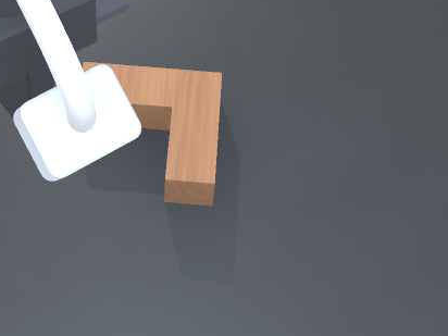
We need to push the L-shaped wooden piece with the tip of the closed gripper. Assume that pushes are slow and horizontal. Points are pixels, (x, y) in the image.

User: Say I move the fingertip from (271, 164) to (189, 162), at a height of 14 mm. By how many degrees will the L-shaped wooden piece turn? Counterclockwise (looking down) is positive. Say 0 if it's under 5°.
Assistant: -21

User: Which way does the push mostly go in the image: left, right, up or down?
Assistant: left
